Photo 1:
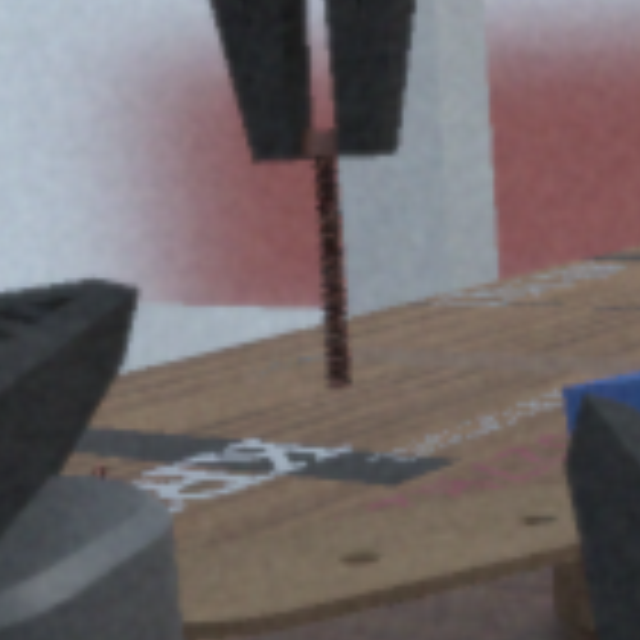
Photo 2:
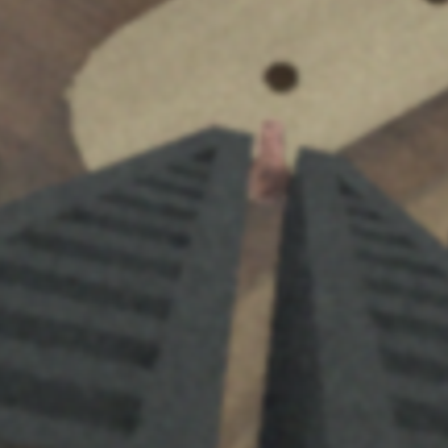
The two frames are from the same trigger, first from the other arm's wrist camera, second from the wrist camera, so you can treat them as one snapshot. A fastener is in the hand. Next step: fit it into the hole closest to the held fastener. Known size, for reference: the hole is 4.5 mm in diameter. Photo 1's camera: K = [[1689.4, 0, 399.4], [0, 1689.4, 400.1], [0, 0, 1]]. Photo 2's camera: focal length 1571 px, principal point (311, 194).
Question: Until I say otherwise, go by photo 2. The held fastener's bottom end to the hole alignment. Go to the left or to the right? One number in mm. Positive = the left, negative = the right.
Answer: -0.7
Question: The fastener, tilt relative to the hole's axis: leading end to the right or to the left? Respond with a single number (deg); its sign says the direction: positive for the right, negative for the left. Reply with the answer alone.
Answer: -1
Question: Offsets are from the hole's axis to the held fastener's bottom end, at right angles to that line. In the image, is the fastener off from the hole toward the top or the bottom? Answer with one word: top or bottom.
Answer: bottom
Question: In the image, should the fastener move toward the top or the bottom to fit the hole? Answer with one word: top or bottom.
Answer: top
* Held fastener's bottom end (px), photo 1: (339, 387)
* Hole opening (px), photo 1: (359, 557)
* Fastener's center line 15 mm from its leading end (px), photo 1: (330, 244)
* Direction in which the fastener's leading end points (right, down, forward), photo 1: [0.06, 0.99, 0.16]
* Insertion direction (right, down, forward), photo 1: [0.07, 0.98, 0.18]
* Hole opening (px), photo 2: (281, 78)
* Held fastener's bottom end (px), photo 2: (272, 130)
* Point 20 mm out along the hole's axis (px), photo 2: (277, 110)
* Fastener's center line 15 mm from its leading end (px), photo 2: (269, 157)
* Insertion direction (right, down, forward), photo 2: [0.00, -0.26, 0.97]
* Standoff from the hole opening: 19.4 mm
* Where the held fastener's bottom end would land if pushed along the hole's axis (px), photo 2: (276, 97)
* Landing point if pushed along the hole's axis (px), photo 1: (352, 564)
